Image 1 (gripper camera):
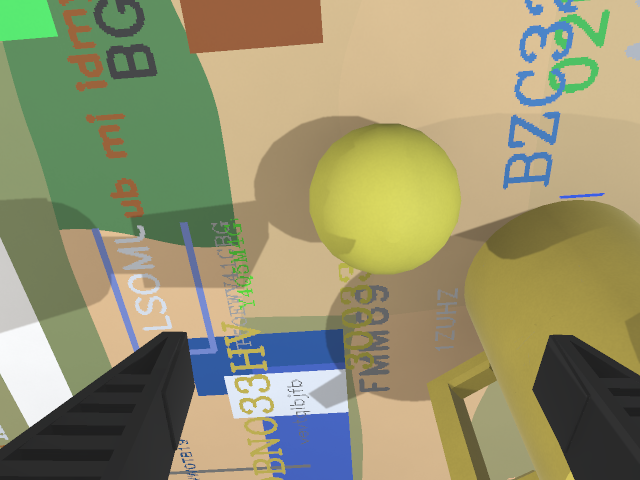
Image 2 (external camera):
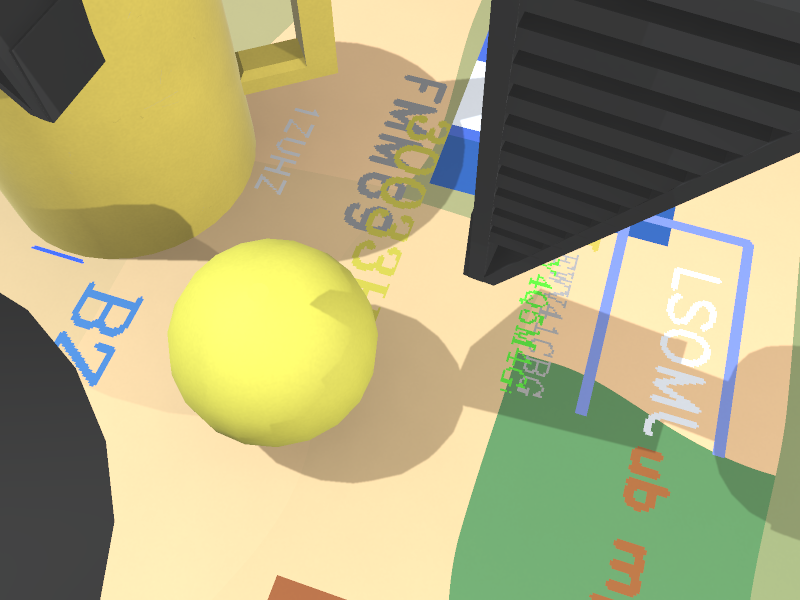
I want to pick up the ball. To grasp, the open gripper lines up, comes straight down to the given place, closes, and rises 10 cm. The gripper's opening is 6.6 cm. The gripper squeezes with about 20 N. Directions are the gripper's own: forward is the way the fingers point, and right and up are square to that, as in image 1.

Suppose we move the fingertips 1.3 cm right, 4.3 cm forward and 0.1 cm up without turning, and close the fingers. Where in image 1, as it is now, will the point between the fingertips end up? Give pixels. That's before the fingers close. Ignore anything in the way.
[400, 245]

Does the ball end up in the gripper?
No.

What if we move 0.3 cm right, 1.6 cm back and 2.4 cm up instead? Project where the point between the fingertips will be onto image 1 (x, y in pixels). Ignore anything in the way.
[410, 312]
